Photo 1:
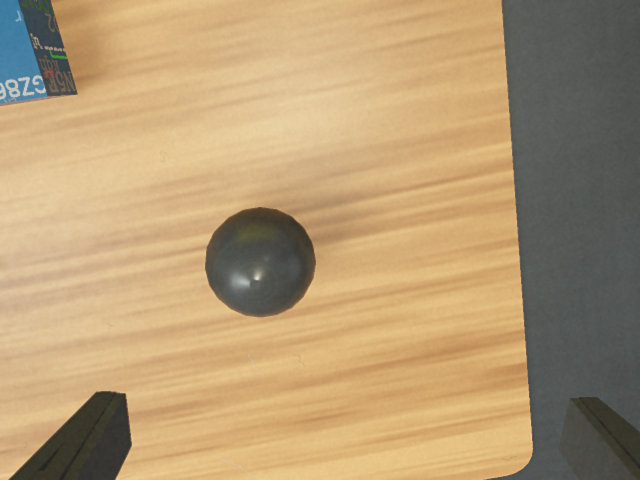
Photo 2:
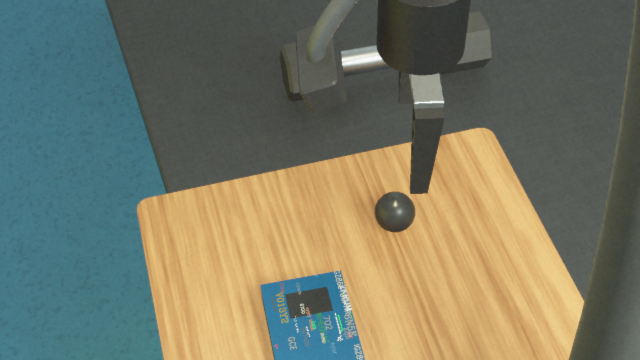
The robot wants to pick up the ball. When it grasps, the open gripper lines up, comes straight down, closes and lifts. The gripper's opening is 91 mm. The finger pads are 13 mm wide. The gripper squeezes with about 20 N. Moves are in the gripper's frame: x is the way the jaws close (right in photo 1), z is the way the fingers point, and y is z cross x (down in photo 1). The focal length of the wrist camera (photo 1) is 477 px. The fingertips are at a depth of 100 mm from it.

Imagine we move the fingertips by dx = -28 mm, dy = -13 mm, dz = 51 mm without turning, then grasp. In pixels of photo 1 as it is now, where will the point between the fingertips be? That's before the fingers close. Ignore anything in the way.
[245, 268]

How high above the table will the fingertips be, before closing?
21 mm

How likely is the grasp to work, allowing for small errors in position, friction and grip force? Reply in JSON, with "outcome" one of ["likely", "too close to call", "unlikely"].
{"outcome": "too close to call"}
